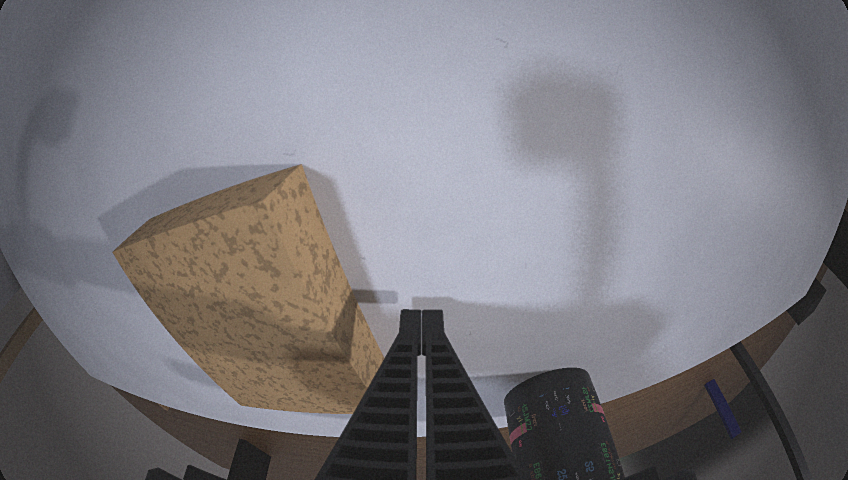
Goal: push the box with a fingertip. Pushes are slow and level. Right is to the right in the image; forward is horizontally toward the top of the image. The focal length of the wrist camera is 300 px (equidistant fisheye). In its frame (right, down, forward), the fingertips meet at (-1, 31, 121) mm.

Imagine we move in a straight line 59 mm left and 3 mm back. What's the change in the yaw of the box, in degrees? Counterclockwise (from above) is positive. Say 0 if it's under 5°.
0
